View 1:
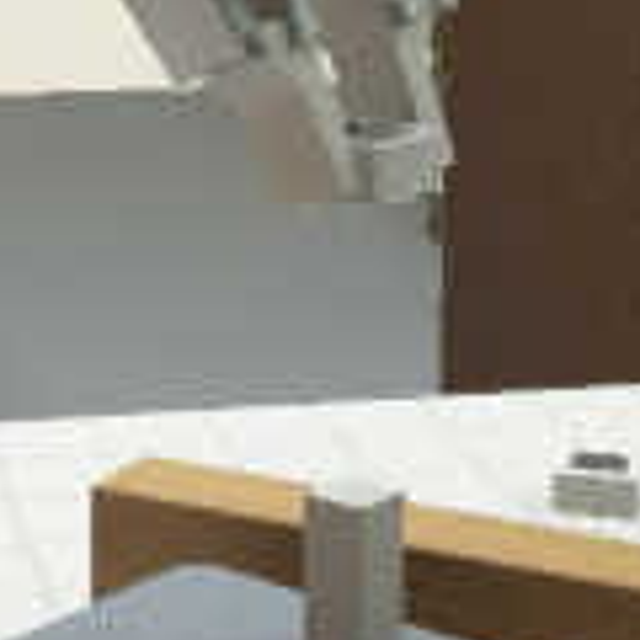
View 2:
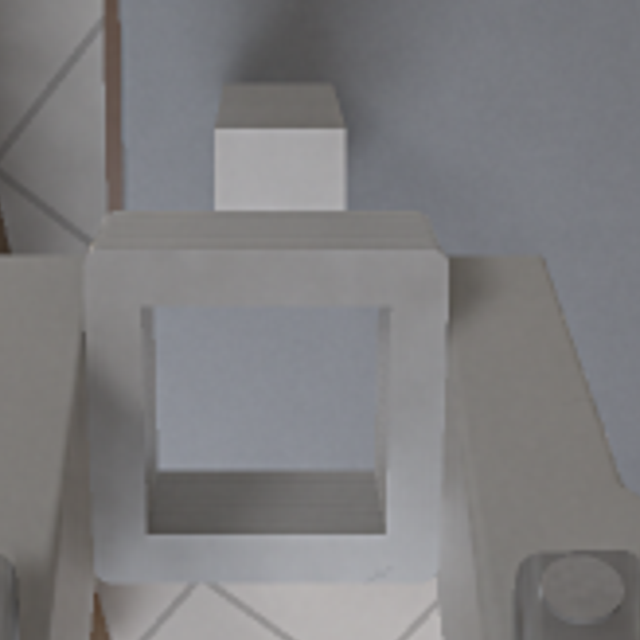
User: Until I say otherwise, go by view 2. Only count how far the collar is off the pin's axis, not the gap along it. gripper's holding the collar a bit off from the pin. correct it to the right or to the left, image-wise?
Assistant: to the right
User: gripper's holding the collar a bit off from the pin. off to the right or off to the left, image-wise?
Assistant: to the left
